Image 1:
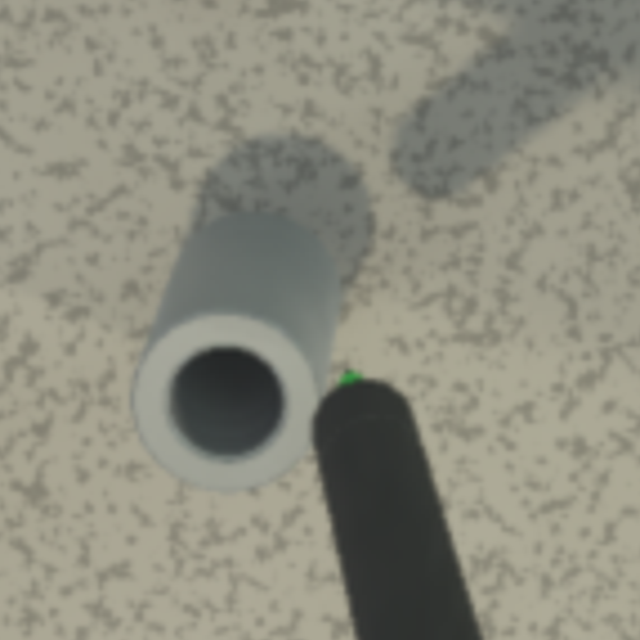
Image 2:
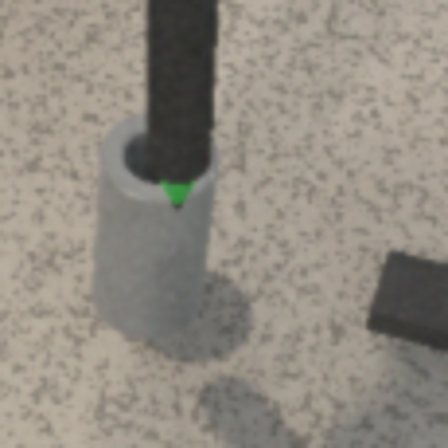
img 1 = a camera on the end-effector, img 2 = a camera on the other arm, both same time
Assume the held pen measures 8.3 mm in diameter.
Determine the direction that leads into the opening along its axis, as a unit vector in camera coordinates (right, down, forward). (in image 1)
[0.00, -0.24, 0.97]

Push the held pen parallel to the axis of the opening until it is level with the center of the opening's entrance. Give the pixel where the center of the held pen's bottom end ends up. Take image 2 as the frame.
(176, 217)

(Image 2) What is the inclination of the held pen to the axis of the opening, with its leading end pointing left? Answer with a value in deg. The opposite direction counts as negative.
-2

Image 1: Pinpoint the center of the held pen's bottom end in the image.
(348, 373)

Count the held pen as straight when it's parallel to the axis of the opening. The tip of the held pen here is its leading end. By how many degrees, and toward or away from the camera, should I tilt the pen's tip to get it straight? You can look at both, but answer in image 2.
8 degrees, toward the camera.

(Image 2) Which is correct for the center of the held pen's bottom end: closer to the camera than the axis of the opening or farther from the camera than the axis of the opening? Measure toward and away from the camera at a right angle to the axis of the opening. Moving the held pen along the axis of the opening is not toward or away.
closer

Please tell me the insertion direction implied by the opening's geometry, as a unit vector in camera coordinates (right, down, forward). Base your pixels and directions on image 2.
[0.05, 0.56, 0.83]

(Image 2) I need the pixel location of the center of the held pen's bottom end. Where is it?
(177, 207)

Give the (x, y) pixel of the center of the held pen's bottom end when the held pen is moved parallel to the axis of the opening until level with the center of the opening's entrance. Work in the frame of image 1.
(350, 365)

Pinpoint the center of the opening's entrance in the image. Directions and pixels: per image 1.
(226, 403)

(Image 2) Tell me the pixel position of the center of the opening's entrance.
(159, 154)

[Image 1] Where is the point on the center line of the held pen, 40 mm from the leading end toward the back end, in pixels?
(401, 573)

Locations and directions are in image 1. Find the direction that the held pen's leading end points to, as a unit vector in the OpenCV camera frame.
[-0.14, -0.28, 0.95]

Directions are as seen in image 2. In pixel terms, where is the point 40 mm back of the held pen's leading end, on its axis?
(182, 28)
